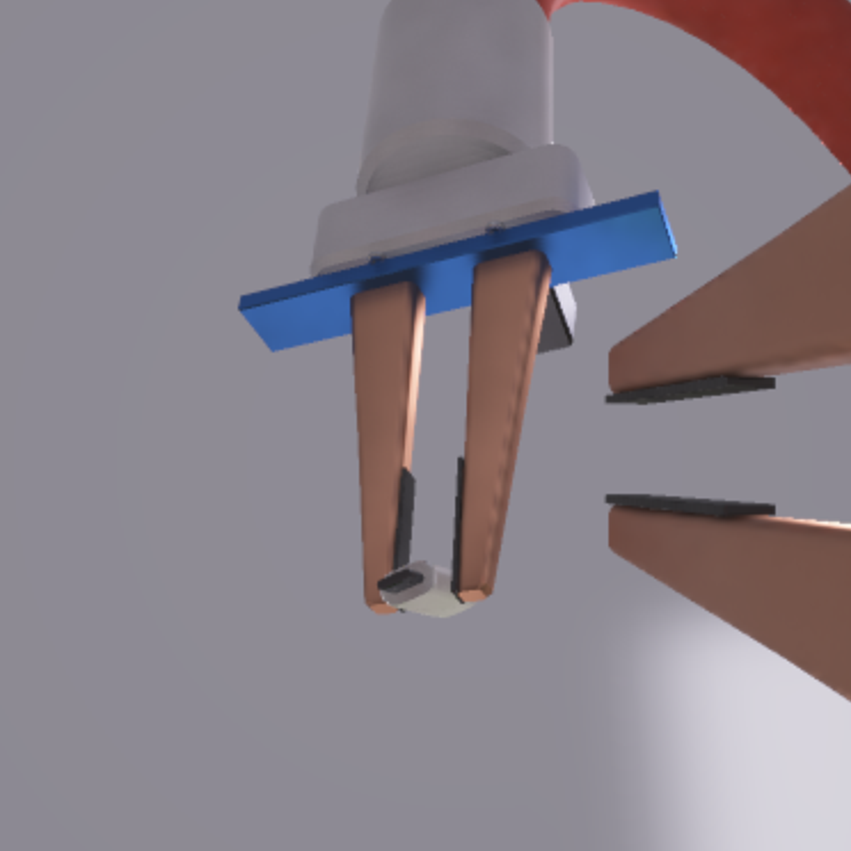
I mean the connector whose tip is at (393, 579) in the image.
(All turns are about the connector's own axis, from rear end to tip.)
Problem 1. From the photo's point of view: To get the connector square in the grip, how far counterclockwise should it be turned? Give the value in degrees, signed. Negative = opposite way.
-14
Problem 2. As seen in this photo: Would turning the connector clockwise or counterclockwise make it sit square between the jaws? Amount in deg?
clockwise, 14°
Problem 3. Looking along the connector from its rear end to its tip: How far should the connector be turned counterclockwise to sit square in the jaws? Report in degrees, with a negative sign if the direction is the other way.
14
